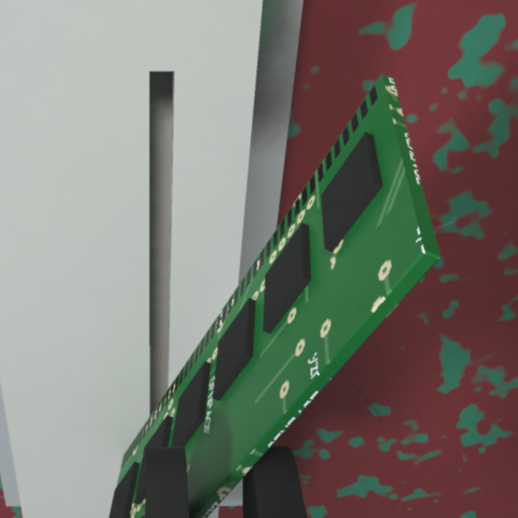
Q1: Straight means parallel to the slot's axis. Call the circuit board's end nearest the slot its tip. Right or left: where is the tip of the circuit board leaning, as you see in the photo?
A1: right
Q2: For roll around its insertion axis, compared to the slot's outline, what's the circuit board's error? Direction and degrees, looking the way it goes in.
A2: Clockwise 23°
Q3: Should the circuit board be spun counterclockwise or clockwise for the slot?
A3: Counterclockwise
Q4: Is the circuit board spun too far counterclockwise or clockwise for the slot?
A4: Clockwise
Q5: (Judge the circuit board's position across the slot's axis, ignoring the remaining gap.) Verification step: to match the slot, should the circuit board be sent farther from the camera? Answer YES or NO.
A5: YES
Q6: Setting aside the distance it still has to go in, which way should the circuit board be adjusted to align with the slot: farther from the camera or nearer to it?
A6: Farther
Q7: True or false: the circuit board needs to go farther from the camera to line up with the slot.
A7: True
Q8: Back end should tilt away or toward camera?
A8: toward
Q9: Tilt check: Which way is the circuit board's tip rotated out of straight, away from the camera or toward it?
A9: The tip is rotated 2° toward the camera.
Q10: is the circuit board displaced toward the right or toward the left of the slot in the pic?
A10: toward the right
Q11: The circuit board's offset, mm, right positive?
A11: 11.0 mm
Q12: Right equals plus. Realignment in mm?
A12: -11.0 mm
